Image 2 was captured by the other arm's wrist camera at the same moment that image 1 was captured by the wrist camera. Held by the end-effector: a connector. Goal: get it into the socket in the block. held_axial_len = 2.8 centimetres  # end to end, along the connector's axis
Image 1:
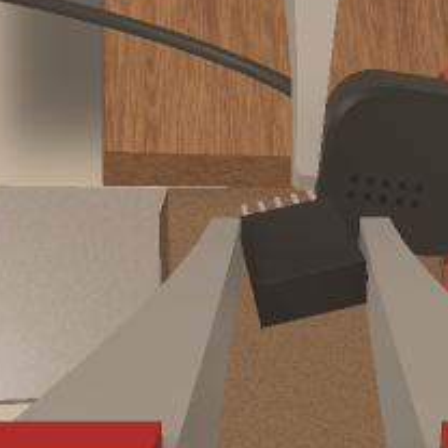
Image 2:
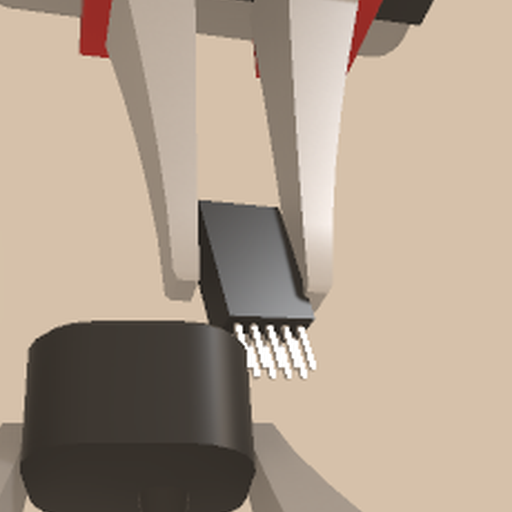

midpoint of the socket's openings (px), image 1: (385, 192)
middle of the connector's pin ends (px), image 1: (278, 207)
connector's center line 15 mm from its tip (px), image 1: (294, 248)
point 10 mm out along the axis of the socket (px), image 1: (392, 214)
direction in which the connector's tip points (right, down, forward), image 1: [-0.16, -0.37, 0.91]
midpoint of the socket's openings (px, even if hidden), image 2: (161, 382)
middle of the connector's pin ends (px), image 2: (276, 373)
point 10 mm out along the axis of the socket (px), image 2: (160, 318)
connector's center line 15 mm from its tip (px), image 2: (251, 286)
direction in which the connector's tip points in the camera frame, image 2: [0.17, 0.88, -0.44]
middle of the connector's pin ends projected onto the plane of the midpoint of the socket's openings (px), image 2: (278, 395)
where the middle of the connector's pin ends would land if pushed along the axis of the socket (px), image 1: (278, 199)

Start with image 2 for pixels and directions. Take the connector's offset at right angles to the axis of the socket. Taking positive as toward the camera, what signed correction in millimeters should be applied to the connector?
+6 mm

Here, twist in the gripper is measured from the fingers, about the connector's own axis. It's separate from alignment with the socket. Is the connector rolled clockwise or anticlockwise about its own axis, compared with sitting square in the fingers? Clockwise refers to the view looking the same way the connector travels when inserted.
anticlockwise

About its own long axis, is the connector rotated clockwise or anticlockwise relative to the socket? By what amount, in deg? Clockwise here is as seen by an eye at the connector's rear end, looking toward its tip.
19° anticlockwise

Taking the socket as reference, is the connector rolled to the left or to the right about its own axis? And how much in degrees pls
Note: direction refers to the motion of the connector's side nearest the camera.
19° right

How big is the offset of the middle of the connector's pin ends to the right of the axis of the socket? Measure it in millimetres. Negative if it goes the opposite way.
16

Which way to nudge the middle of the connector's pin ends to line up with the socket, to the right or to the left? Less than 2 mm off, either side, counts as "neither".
left

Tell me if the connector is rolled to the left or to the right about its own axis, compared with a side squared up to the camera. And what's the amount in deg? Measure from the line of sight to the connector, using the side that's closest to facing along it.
35° right
